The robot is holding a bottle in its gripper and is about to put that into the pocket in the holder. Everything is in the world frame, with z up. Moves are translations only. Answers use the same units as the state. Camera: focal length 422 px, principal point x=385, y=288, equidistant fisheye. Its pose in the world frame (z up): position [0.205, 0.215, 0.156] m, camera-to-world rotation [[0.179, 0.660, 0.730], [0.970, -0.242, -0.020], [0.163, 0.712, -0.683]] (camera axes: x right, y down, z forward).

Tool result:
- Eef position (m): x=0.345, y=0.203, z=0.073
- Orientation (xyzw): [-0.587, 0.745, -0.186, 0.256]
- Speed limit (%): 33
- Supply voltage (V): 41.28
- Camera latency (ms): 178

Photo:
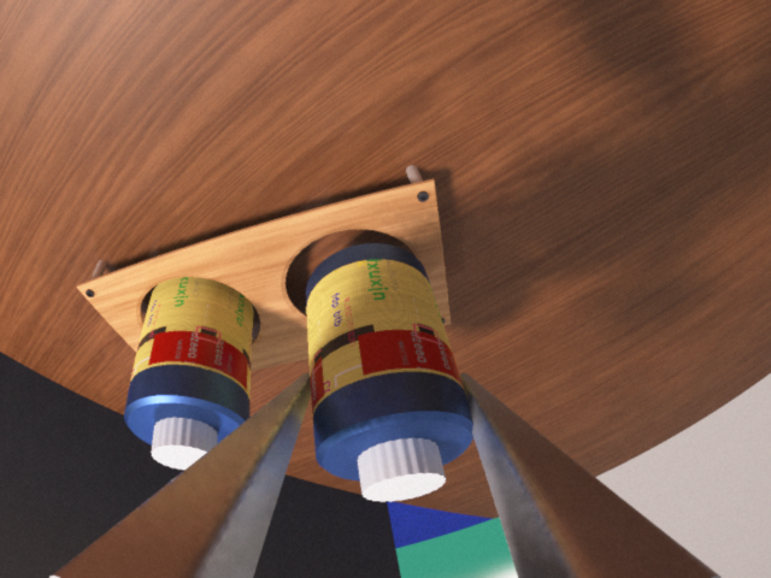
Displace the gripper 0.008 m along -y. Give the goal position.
x=0.345, y=0.195, z=0.073
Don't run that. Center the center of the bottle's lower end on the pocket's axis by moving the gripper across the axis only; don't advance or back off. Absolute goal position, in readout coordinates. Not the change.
x=0.346, y=0.197, z=0.073
